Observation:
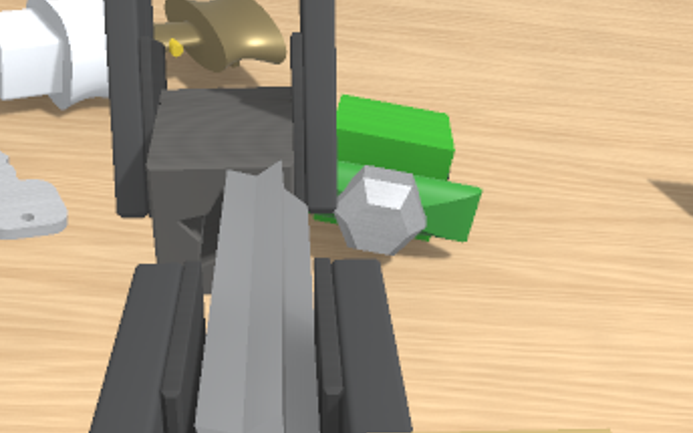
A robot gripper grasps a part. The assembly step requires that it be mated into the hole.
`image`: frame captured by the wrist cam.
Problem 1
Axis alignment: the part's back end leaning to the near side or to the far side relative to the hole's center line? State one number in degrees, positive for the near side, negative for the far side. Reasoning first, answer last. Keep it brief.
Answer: Tip at (261, 200)
30 mm back along its center line: (256, 323)
If it were straight, that would be at (259, 360)
The difference has a component of 35.1 px to the near side
At about 9.54 px/mm, that's 35.1 / 9.54 = 3.7 mm
Its back end leans asin(3.7 / 30) = 7° that way, so its tip points to the far side
So: 7
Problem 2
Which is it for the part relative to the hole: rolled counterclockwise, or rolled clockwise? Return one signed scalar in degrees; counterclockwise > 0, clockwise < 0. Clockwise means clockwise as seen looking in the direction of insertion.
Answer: -27
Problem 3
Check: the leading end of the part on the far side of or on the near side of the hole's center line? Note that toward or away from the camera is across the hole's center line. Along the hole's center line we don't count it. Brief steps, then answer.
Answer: Tip at (261, 200), hole at (224, 233)
Gap along the axis ≈ 6.4 mm
Pushed straight in, it lands at (262, 174)
Its miss has a component of 61.2 px to the near side
Scale that way ≈ 7.77 px/mm
Offset = 61.2 / 7.77 = 7.9 mm
So: Near side
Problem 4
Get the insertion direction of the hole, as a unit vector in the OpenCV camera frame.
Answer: [-0.01, -0.60, 0.80]
